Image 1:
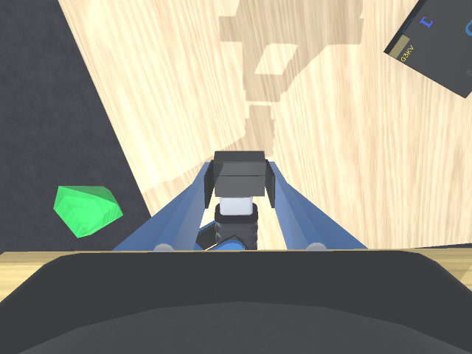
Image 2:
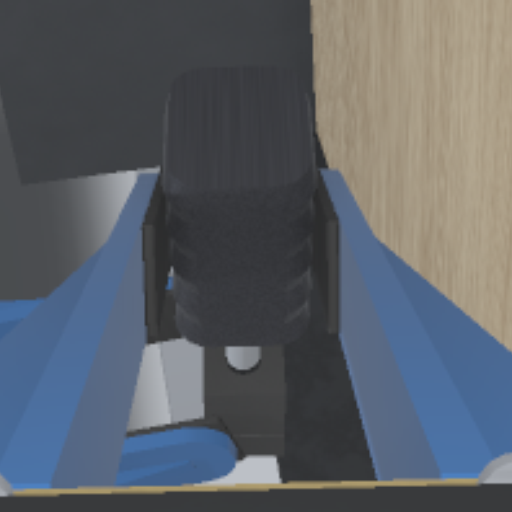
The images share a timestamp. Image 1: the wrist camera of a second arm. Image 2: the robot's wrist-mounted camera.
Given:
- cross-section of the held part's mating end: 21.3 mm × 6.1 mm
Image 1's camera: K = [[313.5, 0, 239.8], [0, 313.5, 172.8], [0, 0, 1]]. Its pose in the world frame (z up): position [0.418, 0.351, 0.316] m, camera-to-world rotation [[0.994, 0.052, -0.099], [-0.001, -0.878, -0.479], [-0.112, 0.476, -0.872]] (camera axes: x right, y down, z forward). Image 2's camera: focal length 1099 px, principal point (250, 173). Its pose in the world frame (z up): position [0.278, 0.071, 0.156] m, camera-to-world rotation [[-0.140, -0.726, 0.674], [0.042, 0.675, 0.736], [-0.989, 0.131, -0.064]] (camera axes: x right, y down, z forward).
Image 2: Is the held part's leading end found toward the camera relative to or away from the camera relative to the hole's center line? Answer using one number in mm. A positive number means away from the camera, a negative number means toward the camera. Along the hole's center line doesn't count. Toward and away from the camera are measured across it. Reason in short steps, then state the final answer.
Image 2: tip at (242, 323), hole at (242, 326)
Image 1: tip at (236, 195), hole at (239, 189)
Let g be the gap along the axis, d the offset away from image 2's camera, and s the offset to the right in image 2
s ≈ 0.0 mm
In image 2 it looks 0.4 mm out along the axis: 0.57 g + 0.82 d = 0.4
In image 1 it looks 3.5 mm out along the axis: 0.83 g - 0.55 s = 3.5
Solving: g = 4.2 mm, d = -2.4 mm
Answer: -2.4

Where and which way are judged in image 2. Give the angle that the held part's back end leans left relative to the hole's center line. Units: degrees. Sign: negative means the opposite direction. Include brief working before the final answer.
Tip at (242, 323)
50 mm back along its center line: (238, 136)
If it were straight, that would be at (238, 137)
The difference has a component of 0.0 px right
At about 6.44 px/mm, that's 0.0 / 6.44 = 0.0 mm
Its back end leans asin(0.0 / 50) = 0° that way
Answer: 0

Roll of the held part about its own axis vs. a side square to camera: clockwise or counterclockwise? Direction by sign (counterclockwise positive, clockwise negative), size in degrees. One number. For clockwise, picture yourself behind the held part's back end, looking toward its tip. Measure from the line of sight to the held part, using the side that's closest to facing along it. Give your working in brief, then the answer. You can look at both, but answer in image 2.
Across its tip, its midline runs from (227, 324) to (258, 323)
Square to the camera, that would run from (227, 324) to (258, 323)
So it's rolled about 0°
Answer: 0
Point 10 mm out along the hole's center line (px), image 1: (239, 202)
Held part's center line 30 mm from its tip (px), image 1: (236, 231)
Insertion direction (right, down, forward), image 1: [-0.01, -0.86, -0.51]
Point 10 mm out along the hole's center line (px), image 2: (242, 295)
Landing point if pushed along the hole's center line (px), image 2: (242, 336)
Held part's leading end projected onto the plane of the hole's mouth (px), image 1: (236, 189)
